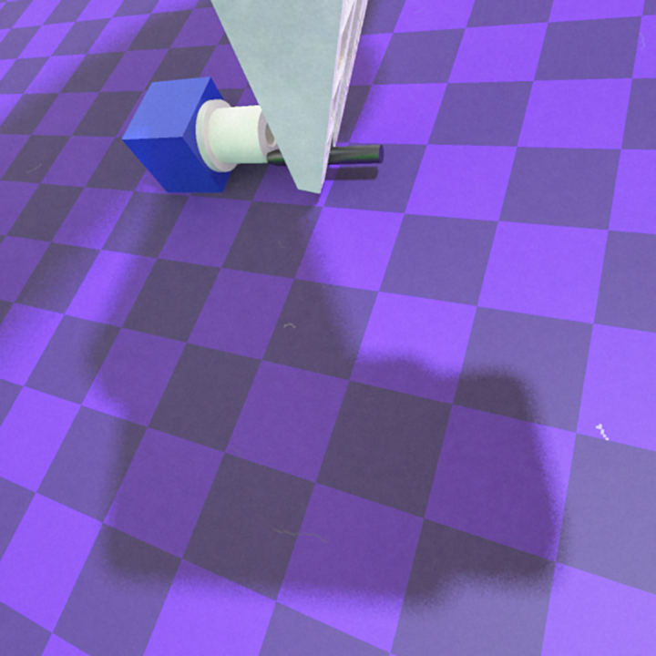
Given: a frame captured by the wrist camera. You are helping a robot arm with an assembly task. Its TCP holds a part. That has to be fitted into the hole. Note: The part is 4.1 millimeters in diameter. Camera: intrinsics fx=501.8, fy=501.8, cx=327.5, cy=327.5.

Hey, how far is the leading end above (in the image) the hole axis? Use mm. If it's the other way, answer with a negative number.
-5.5
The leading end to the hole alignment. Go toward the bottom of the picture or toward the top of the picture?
Up
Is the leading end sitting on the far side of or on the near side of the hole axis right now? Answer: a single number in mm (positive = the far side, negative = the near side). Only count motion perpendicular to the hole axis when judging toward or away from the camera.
-2.2
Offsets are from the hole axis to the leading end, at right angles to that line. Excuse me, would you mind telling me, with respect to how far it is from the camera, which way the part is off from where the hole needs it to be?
Too near the camera
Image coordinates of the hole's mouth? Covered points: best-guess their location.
(271, 134)
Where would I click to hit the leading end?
(269, 158)
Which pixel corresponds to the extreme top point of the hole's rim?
(270, 123)
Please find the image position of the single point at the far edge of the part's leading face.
(271, 157)
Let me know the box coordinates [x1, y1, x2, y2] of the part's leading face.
[266, 152, 271, 163]
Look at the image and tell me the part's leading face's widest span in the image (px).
12
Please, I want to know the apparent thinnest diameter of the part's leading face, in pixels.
5
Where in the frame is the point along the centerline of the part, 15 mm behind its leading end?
(325, 156)
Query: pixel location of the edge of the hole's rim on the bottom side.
(272, 145)
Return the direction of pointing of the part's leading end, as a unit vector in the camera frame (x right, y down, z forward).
[-0.92, -0.09, 0.37]
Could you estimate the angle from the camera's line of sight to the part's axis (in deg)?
61
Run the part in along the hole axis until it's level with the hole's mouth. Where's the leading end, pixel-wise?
(268, 158)
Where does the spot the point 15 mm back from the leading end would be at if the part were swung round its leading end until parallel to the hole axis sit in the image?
(325, 156)
